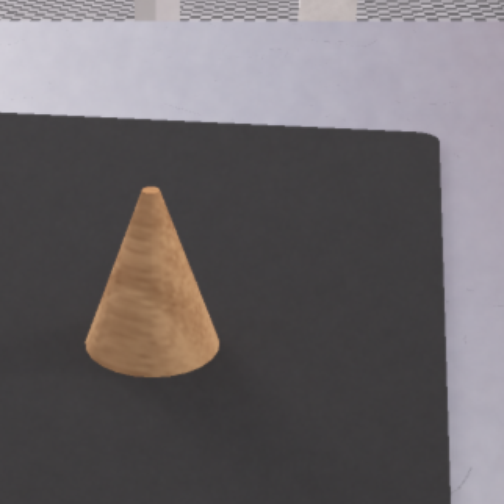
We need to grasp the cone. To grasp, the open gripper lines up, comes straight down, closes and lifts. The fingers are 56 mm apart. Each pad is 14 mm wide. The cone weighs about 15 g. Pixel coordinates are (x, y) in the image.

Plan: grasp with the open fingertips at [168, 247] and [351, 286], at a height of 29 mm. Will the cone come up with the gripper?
No.
